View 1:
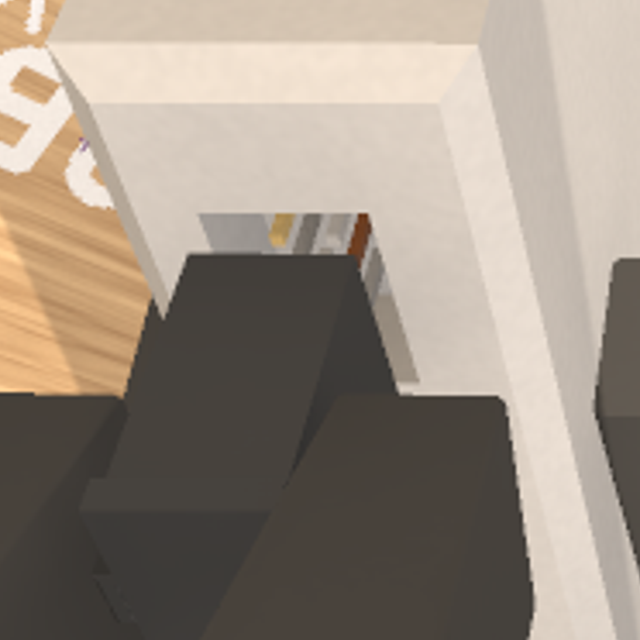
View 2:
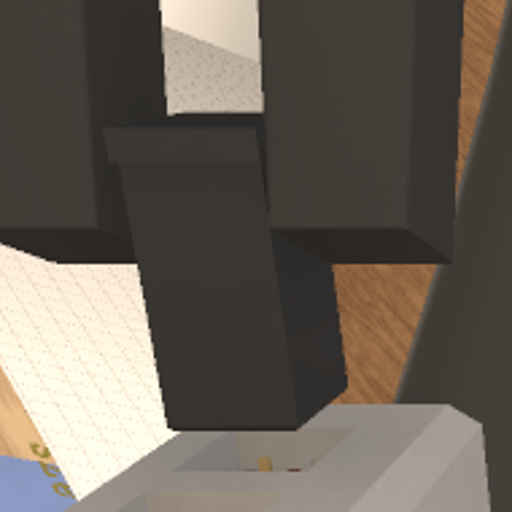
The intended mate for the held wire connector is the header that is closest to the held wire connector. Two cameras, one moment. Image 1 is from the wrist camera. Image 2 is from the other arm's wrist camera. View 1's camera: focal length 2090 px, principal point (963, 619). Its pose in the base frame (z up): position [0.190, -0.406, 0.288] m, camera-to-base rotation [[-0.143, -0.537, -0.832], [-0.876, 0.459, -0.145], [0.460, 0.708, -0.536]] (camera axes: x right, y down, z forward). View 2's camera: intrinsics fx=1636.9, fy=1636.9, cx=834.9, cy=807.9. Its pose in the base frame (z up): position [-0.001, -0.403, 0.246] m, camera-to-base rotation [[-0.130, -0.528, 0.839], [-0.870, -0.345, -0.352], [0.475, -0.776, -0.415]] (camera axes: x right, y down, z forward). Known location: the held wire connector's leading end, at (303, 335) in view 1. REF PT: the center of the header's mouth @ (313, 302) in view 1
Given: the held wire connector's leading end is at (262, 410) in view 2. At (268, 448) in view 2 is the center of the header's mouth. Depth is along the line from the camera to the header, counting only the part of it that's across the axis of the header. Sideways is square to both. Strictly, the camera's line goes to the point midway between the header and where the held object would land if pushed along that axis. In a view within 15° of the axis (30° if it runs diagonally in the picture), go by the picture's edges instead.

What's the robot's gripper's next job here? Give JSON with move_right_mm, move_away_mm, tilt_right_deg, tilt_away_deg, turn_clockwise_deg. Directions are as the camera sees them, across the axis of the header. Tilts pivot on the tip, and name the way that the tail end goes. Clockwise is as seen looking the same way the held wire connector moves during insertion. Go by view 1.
{"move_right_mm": 0.0, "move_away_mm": 0.0, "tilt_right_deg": 0, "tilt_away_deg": 0, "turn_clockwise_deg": 0}
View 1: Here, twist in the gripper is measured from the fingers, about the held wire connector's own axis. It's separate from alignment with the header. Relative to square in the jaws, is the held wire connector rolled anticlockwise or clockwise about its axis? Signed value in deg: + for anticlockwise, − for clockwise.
0
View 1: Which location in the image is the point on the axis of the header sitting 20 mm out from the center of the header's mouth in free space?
(225, 592)
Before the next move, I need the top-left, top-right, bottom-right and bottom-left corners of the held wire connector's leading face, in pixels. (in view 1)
(189, 249), (356, 250), (408, 415), (255, 414)
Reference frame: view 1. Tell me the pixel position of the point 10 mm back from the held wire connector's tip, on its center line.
(260, 476)
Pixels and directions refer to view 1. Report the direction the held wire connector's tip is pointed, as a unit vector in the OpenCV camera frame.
[0.02, -0.78, 0.62]
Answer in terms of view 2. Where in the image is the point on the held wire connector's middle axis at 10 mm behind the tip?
(238, 256)
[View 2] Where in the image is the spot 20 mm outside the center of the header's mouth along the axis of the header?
(219, 132)
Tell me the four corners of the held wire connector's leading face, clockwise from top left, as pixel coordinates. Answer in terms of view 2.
(167, 432), (229, 391), (349, 391), (299, 432)
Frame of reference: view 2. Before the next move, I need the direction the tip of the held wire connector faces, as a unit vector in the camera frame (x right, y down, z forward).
[0.00, 0.89, 0.45]
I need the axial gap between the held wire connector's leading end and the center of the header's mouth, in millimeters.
2.6
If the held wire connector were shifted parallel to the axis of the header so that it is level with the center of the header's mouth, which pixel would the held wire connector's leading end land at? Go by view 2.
(268, 448)
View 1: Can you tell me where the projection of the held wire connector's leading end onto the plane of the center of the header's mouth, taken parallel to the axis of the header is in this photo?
(313, 302)
